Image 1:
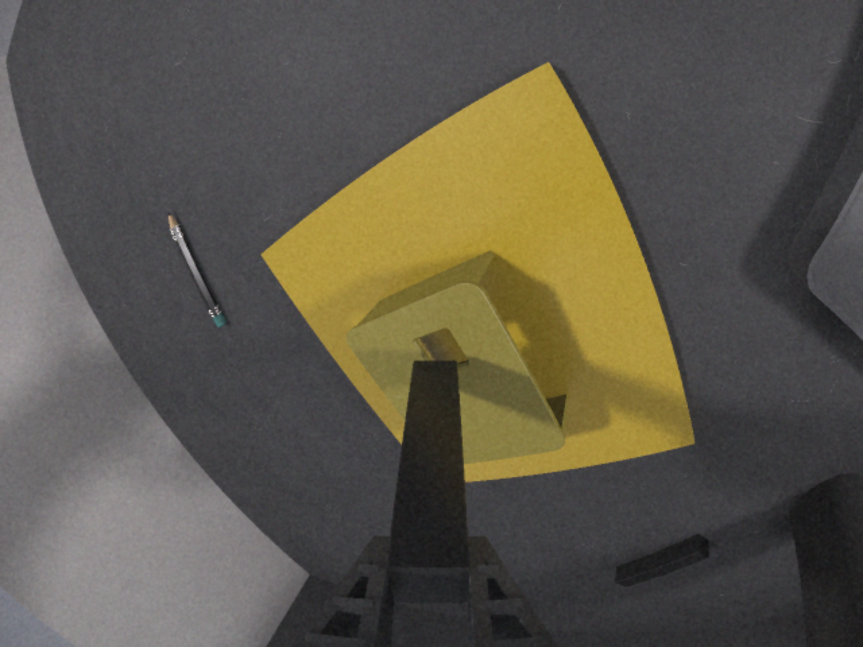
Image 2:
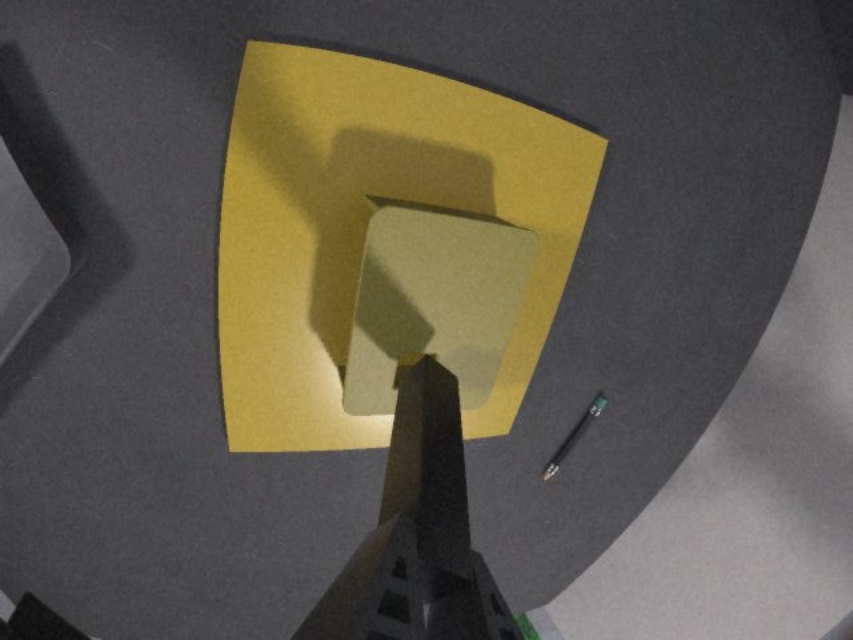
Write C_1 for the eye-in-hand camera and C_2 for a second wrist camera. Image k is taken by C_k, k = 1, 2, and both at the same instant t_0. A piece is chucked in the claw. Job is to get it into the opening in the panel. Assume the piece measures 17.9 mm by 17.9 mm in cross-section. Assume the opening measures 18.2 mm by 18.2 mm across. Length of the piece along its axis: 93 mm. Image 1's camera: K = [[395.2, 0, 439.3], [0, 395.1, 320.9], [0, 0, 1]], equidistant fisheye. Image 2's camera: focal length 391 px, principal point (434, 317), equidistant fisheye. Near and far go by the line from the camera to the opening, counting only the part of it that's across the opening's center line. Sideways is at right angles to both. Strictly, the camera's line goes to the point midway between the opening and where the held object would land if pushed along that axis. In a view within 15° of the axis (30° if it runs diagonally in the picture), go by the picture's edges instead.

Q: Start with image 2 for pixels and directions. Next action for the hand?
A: Tilt the piece's rear end 17 degrees right and 14 degrees away from the camera, pivoting on its tip. Twist it 30 degrees counterclockwise, as seen from its rear end. Move the piece 3 mm left and 4 mm away from the camera. Then slide it straight in.
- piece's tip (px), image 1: (435, 379)
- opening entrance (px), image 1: (440, 352)
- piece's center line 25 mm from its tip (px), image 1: (434, 415)
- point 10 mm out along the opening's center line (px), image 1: (432, 366)
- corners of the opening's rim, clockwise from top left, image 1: (413, 341), (447, 329), (468, 363), (435, 372)
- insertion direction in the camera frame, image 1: [0.34, -0.52, 0.79]
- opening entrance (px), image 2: (416, 371)
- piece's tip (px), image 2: (428, 379)
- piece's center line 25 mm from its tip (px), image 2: (427, 415)
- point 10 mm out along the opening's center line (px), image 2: (423, 384)
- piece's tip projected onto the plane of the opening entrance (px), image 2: (418, 362)
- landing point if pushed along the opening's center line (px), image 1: (445, 360)
